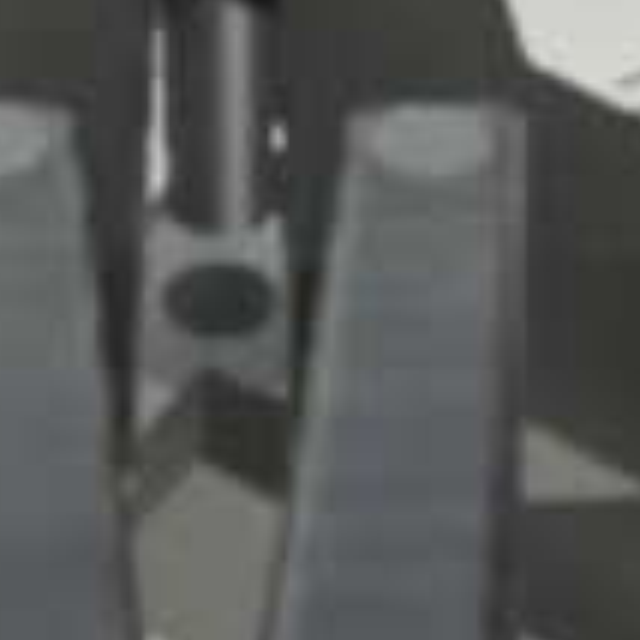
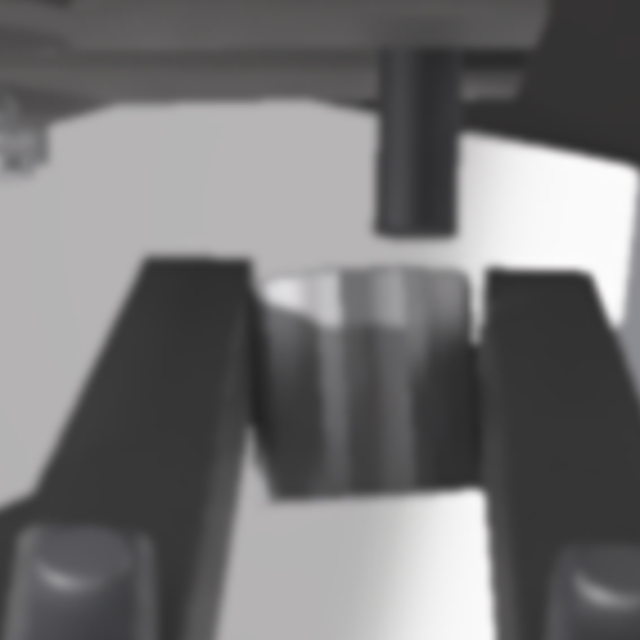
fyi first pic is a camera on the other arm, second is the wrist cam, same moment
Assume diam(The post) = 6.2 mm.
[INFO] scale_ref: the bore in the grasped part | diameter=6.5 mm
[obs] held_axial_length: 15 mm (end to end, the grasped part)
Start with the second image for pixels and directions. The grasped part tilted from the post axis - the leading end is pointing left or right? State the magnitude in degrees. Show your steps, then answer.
Leading end at (359, 283)
10 mm back along its center line: (368, 423)
If it were straight, that would be at (355, 423)
The difference has a component of 13.1 px right
At about 14.19 px/mm, that's 13.1 / 14.19 = 0.9 mm
Its tail end leans asin(0.9 / 10) = 5° that way, so its leading end points left
Final answer: left, 5°

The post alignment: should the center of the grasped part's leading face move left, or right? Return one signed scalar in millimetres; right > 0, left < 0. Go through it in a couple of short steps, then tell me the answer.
Leading end at (359, 283), post at (415, 234)
Gap along the axis ≈ 3.7 mm
Pushed straight on, it lands at (361, 232)
Its miss has a component of 54.7 px left
Scale that way ≈ 13.96 px/mm
Offset = 54.7 / 13.96 = 3.9 mm
Final answer: 3.9
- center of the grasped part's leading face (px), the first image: (220, 299)
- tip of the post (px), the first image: (219, 205)
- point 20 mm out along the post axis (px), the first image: (221, 476)
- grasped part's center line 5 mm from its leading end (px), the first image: (221, 365)
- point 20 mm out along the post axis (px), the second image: (408, 514)
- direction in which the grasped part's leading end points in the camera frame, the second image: [-0.06, -0.98, 0.18]
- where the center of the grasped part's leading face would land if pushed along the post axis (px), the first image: (220, 245)

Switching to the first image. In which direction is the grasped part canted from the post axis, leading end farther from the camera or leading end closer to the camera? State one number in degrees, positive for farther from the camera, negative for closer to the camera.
-5

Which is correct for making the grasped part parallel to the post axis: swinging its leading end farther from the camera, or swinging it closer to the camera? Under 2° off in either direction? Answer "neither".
farther
